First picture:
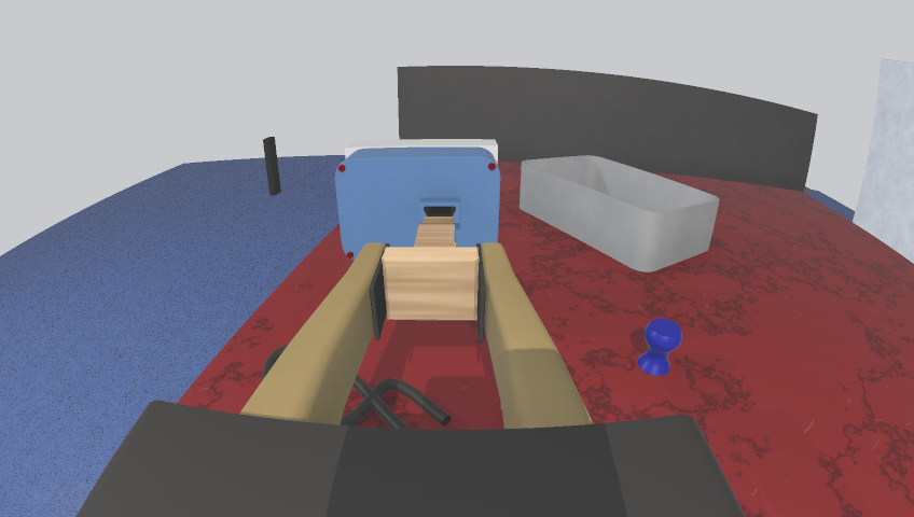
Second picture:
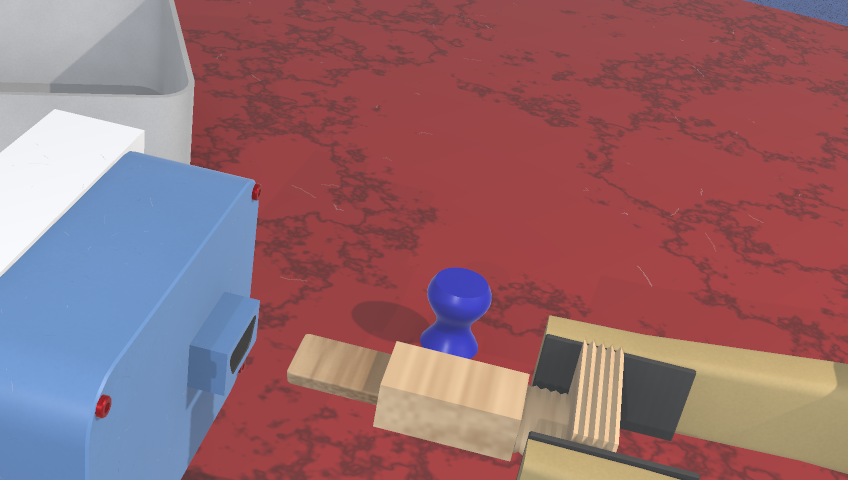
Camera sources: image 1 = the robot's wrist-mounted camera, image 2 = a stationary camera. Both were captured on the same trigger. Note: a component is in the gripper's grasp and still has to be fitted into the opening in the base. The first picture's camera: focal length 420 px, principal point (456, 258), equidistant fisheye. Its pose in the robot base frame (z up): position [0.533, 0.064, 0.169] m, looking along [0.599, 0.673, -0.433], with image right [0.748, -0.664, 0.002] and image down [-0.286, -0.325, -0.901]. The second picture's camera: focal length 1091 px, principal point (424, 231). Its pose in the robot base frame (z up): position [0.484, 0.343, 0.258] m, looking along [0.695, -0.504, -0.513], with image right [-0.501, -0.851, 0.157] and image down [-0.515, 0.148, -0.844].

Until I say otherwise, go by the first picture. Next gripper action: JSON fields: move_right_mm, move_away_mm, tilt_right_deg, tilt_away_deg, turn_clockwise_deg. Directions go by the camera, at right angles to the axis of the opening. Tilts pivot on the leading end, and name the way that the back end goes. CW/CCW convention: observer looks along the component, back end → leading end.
{"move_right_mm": 0.0, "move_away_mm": 0.0, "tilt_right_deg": 0, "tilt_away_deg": 0, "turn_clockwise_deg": 0}
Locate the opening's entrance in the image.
(439, 212)
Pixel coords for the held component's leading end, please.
(438, 220)
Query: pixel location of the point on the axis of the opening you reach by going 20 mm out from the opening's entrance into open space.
(438, 224)
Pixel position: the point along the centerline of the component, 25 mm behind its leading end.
(436, 237)
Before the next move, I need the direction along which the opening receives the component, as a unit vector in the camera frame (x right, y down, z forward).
[0.00, -0.43, 0.90]
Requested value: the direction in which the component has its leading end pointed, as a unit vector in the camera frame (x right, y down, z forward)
[0.00, -0.43, 0.90]
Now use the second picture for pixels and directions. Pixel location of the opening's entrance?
(242, 347)
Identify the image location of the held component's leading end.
(295, 360)
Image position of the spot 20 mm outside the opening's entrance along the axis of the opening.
(319, 366)
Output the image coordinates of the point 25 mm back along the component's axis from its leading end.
(392, 384)
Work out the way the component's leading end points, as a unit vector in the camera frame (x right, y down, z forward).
[-0.97, -0.23, 0.09]
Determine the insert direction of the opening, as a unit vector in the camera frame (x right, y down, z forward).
[-0.97, -0.23, 0.09]
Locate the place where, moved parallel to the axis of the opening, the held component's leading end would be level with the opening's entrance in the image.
(242, 347)
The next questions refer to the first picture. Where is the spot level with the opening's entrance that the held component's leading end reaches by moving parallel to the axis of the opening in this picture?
(439, 212)
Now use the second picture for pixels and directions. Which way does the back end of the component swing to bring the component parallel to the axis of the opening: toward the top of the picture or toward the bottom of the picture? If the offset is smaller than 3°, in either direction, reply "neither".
neither
